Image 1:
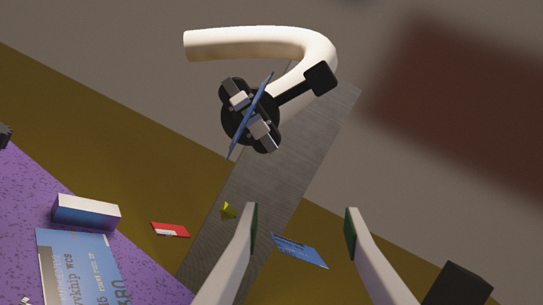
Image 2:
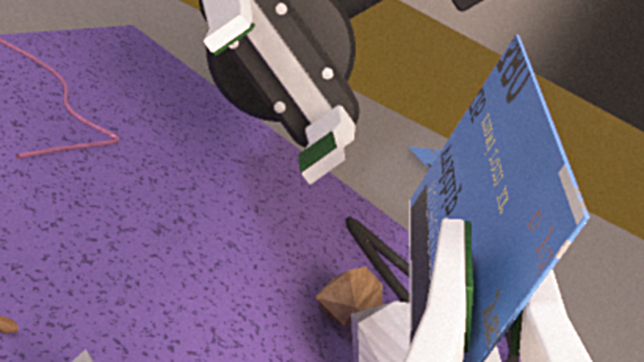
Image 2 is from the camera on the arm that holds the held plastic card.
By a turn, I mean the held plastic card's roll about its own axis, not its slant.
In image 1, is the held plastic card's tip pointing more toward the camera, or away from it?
toward

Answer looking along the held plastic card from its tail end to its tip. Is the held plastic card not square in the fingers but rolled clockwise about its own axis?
yes

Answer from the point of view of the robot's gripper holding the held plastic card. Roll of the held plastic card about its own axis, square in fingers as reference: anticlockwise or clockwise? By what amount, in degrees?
28.0° clockwise
